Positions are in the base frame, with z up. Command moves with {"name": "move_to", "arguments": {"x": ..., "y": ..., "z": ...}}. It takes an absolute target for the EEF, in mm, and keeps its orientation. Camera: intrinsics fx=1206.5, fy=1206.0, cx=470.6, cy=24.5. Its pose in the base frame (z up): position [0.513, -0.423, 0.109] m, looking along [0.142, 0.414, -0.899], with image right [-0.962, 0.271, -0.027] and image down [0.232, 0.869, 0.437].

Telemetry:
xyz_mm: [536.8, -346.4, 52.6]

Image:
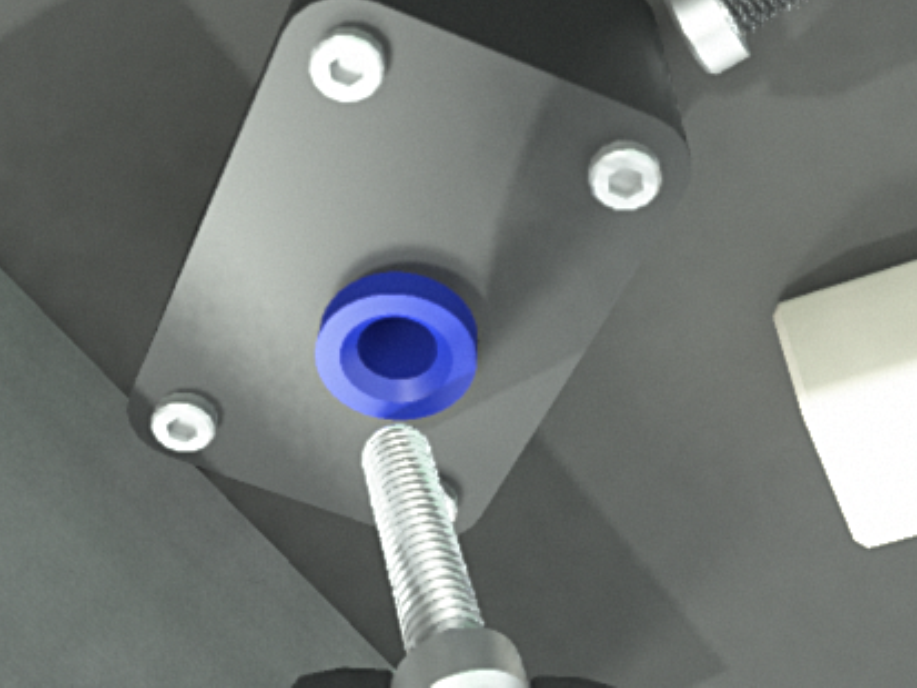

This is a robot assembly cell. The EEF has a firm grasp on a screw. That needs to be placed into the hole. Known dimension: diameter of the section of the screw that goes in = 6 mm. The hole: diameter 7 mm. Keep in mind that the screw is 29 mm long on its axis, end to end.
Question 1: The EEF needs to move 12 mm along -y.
{"name": "move_to", "arguments": {"x": 536.8, "y": -358.4, "z": 52.6}}

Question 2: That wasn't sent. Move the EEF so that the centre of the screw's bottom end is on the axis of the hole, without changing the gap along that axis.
{"name": "move_to", "arguments": {"x": 533.9, "y": -355.5, "z": 52.6}}
